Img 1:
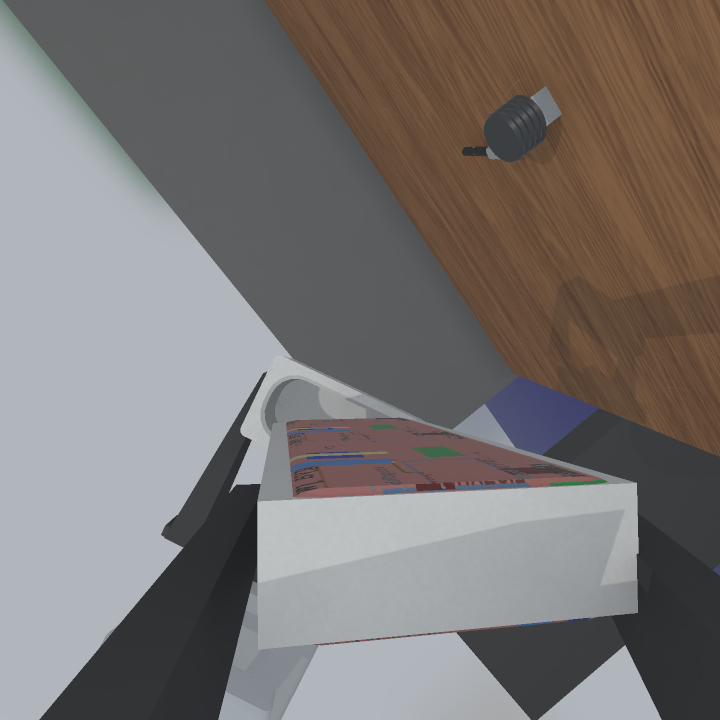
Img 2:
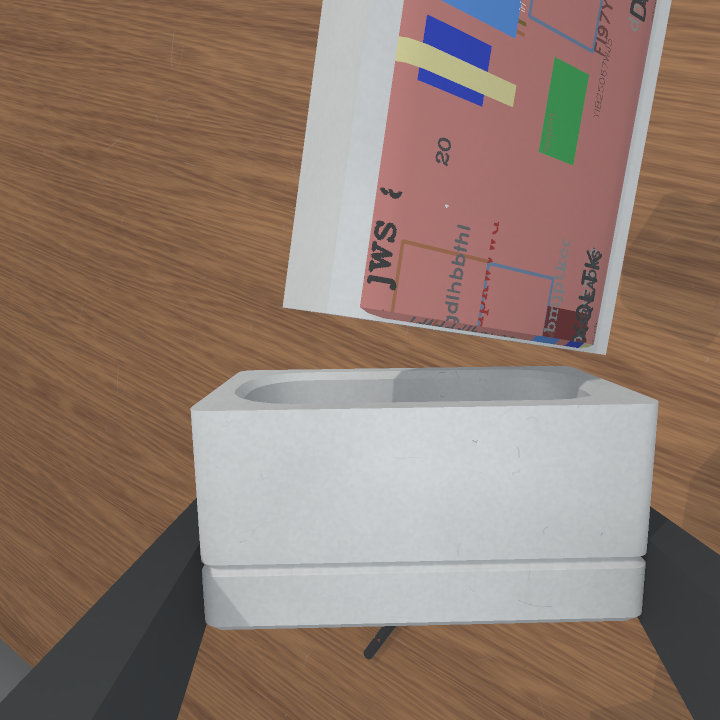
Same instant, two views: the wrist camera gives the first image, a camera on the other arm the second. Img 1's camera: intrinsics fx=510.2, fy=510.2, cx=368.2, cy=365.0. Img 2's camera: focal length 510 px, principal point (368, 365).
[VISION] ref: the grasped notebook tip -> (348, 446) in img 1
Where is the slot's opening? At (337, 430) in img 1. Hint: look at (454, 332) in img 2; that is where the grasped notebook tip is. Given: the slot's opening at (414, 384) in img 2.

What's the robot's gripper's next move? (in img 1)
Swing the grasped notebook's tail end 10° to the left, pivoting on its leading end. Roll it 26° clockwise, as seen from its tail end. Shift the grasped notebook 0.0050 m to the left and 0.0049 m toward the top of the picture. Then push it straight in.
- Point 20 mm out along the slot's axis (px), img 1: (333, 436)
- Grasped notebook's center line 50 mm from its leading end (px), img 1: (371, 469)
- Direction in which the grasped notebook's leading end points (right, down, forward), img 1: [-0.17, 0.03, 0.99]
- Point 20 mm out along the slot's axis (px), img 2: (415, 270)
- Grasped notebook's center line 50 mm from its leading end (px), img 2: (503, 28)
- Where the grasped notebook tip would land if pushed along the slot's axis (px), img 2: (454, 386)
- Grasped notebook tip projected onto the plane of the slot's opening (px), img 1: (349, 443)
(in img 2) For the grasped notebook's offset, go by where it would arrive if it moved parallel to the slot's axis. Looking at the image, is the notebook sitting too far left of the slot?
No
